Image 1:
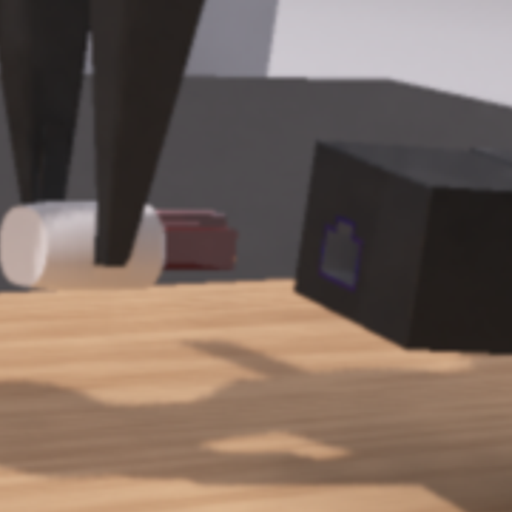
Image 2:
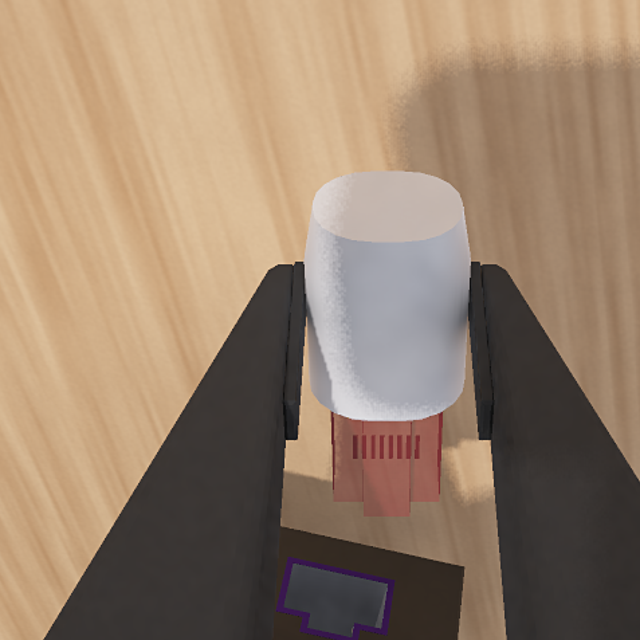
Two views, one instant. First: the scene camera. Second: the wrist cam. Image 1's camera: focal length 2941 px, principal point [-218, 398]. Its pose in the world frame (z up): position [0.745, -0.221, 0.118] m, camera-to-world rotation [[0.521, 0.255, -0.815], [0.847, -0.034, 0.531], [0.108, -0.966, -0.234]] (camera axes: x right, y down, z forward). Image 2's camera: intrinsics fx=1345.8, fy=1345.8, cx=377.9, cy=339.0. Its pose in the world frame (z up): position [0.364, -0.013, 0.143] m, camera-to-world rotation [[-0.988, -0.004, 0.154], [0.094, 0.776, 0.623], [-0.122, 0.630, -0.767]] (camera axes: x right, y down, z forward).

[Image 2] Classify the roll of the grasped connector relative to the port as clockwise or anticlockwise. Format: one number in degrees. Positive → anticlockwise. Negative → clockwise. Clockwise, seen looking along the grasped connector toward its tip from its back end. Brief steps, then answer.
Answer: Across its tip, its midline runs from [334, 482] to [438, 482]
Matched to the port, that would run from [334, 477] to [438, 486]
So it's rolled about 7° anticlockwise
Answer: +7

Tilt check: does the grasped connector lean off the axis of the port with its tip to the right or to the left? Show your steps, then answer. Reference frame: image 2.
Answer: Tip at [386, 482]
30 mm back along its center line: [387, 262]
If it were straight, that would be at [444, 273]
The difference has a component of 57.9 px to the left
At about 10.27 px/mm, that's 57.9 / 10.27 = 5.6 mm
Its back end leans asin(5.6 / 30) = 11° that way, so its tip points to the right
Answer: right
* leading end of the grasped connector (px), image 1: [216, 246]
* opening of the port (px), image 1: [340, 257]
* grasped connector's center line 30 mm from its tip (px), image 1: [58, 246]
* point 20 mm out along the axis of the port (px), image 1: [228, 251]
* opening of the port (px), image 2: [336, 595]
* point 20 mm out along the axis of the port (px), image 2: [365, 484]
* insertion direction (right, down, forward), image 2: [-0.18, 0.74, 0.64]
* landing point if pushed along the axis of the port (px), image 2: [353, 600]
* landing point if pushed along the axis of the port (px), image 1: [334, 253]
